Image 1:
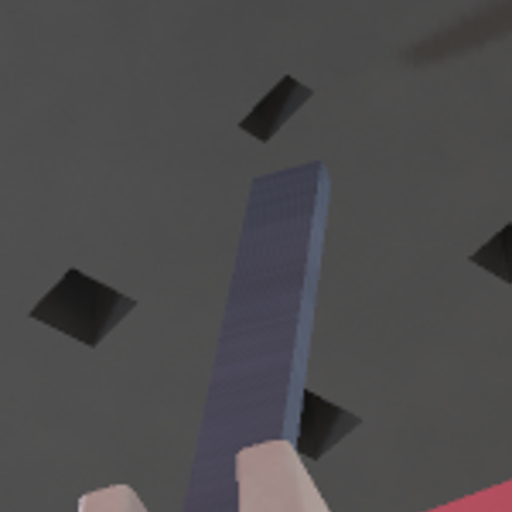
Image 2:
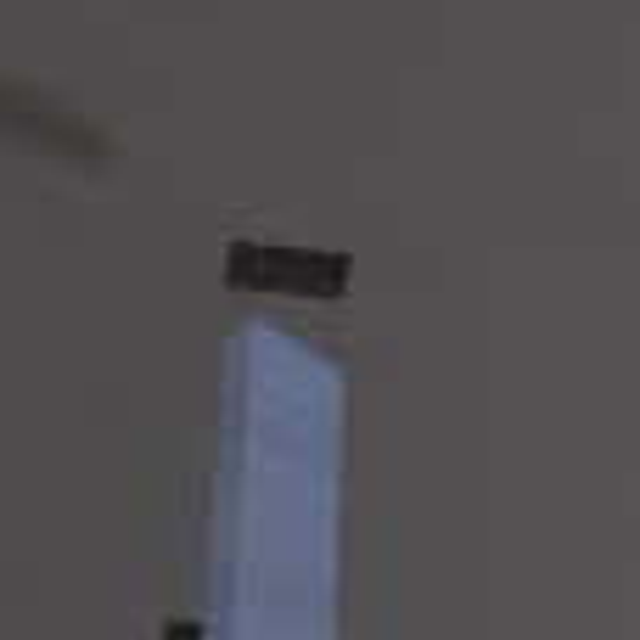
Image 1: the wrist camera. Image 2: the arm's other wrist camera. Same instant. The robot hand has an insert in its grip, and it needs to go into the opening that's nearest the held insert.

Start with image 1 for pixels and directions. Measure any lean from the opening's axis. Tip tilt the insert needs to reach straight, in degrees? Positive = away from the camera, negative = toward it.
-9.5°
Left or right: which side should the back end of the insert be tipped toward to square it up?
Right
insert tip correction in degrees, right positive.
-7.2
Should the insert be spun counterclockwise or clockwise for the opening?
Counterclockwise
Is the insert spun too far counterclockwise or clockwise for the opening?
Clockwise
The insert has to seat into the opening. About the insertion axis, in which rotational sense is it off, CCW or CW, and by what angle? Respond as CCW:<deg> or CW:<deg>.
CW:30.5
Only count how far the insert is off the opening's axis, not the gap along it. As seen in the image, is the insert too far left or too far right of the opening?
Too far right
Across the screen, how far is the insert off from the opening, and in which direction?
1 mm to the right
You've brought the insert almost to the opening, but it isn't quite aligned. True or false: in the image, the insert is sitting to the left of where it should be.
False
